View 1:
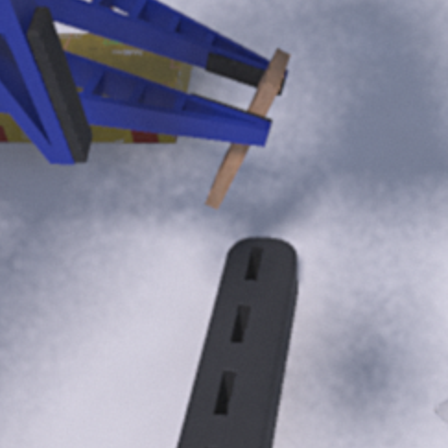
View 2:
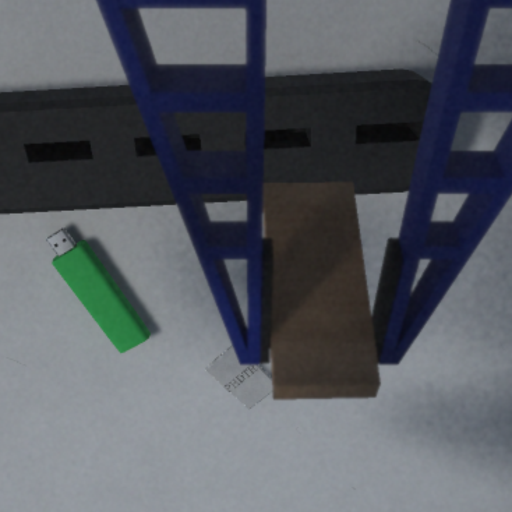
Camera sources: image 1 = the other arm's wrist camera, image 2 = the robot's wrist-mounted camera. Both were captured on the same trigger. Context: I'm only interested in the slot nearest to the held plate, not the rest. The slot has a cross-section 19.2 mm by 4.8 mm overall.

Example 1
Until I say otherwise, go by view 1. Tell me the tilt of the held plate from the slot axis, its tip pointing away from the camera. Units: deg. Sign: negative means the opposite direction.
+7
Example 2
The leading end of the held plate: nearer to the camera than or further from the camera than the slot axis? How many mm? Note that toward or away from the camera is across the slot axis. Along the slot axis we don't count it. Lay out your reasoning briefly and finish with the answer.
Tip at (218, 188), slot at (240, 322)
Gap along the axis ≈ 63.1 mm
Pushed straight in, it lands at (234, 316)
Its miss has a component of 7.4 px further from the camera
Scale that way ≈ 1.96 px/mm
Offset = 7.4 / 1.96 = 3.8 mm
=> further, 3.8 mm
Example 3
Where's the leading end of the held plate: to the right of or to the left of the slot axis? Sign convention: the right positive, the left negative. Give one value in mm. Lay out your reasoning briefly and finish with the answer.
Tip at (218, 188), slot at (240, 322)
Gap along the axis ≈ 63.1 mm
Pushed straight in, it lands at (234, 316)
Its miss has a component of 5.4 px to the left
Scale that way ≈ 2.62 px/mm
Offset = 5.4 / 2.62 = 2.1 mm
=> -2.1
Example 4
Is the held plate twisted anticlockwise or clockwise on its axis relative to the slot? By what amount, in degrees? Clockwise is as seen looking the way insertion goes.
clockwise, 3°
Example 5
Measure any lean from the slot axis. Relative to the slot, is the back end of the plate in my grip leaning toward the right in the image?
Yes
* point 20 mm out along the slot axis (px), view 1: (236, 287)
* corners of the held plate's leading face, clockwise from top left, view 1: (218, 168), (230, 174), (217, 210), (204, 204)
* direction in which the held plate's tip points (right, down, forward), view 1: [-0.43, 0.56, 0.71]
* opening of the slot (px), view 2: (278, 139)
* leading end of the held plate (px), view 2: (307, 190)
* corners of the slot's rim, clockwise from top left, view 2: (245, 131), (311, 128), (311, 146), (246, 150)
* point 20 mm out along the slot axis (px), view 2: (282, 156)
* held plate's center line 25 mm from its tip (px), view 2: (315, 283)
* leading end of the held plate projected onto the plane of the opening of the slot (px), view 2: (288, 127)
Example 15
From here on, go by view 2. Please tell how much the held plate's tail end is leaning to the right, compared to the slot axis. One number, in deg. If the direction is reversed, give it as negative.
+1
